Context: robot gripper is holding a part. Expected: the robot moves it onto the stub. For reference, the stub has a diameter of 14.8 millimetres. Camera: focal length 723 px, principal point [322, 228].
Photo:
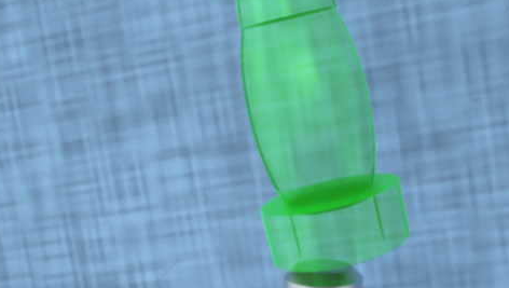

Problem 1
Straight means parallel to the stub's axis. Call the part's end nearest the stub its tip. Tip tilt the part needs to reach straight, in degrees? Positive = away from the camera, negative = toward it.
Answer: -3°
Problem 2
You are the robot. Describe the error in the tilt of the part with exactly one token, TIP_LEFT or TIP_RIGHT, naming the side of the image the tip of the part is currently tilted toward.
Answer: TIP_RIGHT
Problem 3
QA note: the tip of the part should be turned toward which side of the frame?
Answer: Left
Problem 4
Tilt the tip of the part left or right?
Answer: Left
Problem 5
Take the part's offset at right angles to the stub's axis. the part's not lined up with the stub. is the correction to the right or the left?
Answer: to the left
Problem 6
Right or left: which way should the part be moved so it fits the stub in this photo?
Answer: left
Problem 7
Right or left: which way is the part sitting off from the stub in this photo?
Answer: right
